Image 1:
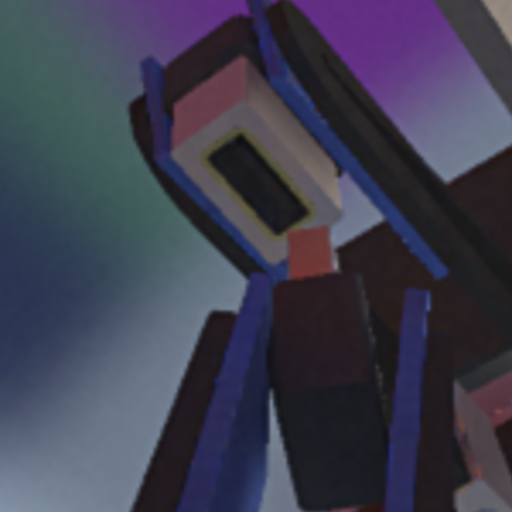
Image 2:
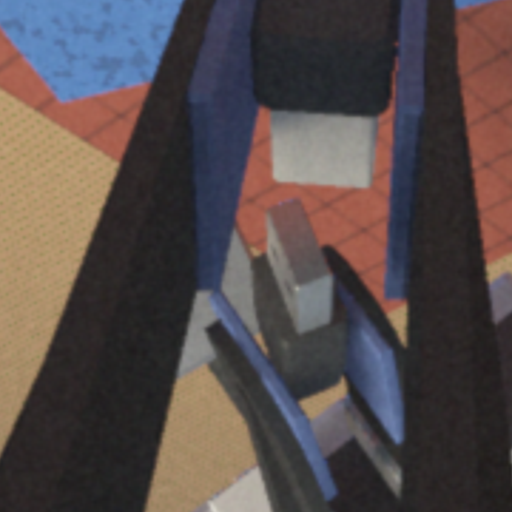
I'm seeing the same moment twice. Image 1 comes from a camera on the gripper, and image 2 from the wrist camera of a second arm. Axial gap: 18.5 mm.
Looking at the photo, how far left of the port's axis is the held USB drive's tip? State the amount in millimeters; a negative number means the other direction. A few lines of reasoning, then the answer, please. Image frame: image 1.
Tip at (318, 278), port at (259, 185)
Gap along the axis ≈ 18.5 mm
Pushed straight in, it lands at (308, 198)
Its miss has a component of 48.0 px right
Scale that way ≈ 8.85 px/mm
Offset = 48.0 / 8.85 = 5.4 mm
So: -5.4

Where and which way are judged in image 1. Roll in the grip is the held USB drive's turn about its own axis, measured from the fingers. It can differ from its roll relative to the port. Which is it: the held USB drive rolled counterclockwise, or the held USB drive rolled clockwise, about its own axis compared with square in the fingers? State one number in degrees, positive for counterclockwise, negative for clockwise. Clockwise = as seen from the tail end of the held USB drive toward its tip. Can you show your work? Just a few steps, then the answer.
Across its tip, its midline runs from (296, 282) to (339, 275)
Square in the fingers, that would run from (296, 277) to (340, 279)
So it's rolled about 13° counterclockwise
So: +13

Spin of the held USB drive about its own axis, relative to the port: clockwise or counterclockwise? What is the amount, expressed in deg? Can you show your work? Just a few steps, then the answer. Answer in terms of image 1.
Across its tip, its midline runs from (296, 282) to (339, 275)
Matched to the port, that would run from (301, 290) to (335, 266)
So it's rolled about 27° clockwise
So: clockwise, 27 deg

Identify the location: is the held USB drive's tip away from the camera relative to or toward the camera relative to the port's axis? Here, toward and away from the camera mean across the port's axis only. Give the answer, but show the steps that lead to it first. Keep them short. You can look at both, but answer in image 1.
Image 1: tip at (318, 278), port at (259, 185)
Image 2: tip at (298, 240), port at (331, 118)
Let g be the gap along the axis, d the offset away from image 1's camera, and s the offset to the right in image 1
s ≈ 5.4 mm
In image 1 it looks 9.7 mm out along the axis: 0.44 g + 0.9 d - 0.04 s = 9.7
In image 2 it looks 14.8 mm out along the axis: 0.62 g + 0.69 d + 0.36 s = 14.8
Solving: g = 18.6 mm, d = 1.9 mm
So: away

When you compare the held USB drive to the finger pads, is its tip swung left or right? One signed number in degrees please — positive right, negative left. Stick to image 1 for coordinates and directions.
-8

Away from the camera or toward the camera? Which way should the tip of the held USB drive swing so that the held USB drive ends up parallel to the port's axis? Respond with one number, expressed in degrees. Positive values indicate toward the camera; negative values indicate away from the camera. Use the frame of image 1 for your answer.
+2

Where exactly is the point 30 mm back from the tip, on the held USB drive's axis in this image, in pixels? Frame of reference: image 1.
(334, 443)

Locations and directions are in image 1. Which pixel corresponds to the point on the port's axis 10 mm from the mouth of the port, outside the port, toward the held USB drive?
(261, 227)

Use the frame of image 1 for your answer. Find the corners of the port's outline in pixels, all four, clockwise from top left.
(204, 157), (241, 131), (312, 213), (276, 237)

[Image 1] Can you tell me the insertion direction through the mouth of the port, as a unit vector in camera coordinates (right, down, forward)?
[-0.18, -0.58, 0.80]

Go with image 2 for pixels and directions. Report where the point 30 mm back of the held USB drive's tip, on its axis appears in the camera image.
(300, 351)

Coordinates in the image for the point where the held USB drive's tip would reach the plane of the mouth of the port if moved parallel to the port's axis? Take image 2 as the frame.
(295, 148)

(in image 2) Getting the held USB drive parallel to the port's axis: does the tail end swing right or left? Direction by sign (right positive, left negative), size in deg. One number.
0

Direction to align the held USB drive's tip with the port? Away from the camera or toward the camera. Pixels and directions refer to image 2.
away
